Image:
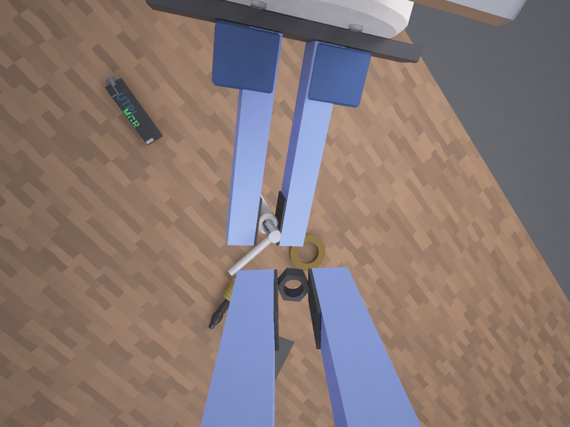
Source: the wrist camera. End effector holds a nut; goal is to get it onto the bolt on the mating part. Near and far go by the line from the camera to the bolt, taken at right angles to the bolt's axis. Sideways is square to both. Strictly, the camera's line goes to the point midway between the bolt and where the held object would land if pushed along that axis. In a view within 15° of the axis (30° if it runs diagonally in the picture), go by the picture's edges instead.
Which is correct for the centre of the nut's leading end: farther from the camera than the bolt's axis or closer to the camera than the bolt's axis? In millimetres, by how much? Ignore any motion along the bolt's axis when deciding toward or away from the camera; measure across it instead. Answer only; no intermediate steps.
4 mm farther
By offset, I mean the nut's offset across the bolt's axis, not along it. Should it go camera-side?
Yes.
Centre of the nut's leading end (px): (292, 280)
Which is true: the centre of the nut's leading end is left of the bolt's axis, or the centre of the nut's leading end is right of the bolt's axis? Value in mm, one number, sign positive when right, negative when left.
-2
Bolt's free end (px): (274, 237)
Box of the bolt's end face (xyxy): [268, 230, 281, 243]
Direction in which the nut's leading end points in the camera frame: [-0.03, -0.32, 0.95]
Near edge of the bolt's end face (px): (272, 231)
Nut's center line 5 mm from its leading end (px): (293, 288)
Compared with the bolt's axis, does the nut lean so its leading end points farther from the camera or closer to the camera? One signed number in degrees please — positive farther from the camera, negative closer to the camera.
6
